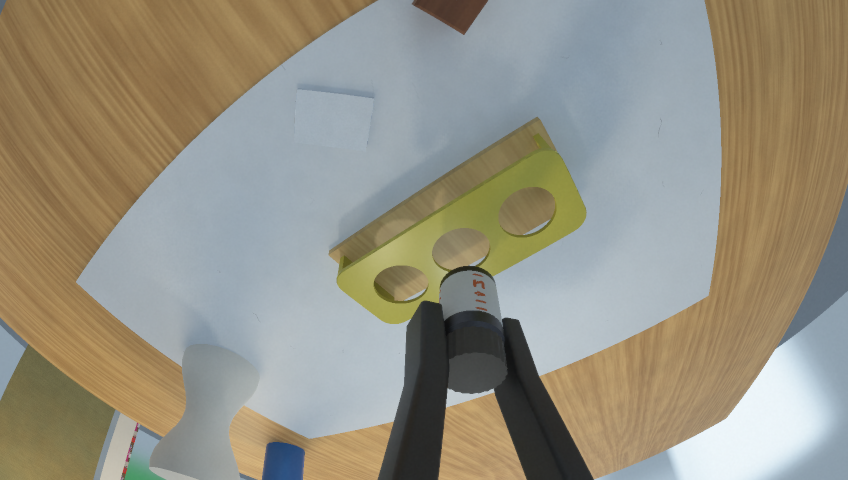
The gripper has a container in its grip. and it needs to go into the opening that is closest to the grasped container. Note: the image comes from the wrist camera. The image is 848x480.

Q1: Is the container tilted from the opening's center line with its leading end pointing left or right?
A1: right

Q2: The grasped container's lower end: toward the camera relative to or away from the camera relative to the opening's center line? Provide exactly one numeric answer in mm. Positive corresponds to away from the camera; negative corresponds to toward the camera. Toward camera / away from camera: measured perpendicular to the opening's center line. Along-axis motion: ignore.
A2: 9.2

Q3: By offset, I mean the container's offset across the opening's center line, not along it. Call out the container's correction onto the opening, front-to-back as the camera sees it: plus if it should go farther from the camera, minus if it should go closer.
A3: -9.2 mm

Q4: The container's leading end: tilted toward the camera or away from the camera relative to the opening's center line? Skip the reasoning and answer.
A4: away

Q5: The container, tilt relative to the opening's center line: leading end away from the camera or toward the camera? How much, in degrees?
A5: 9 degrees away
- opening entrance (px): (461, 251)
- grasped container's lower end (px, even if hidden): (467, 286)
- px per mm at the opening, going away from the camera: 1.7
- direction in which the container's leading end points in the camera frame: [0.05, -0.52, 0.86]
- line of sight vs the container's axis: 38 degrees
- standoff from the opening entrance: 12.9 mm
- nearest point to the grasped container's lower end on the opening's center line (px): (465, 271)
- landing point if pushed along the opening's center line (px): (463, 266)
